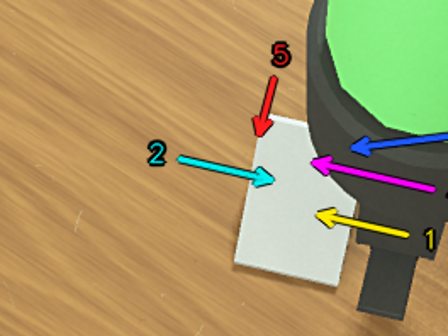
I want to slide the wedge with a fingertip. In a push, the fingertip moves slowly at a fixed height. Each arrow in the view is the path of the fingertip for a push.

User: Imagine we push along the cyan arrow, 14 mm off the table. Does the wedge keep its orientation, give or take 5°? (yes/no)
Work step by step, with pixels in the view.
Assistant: The push goes from [180, 159] to [270, 179].
In the view, it goes mostly right.
The center of mass is at [305, 189].
The push's line passes through the center of mass.
Pushing right, through the center of mass, slides it with almost no turn.
Answer: yes
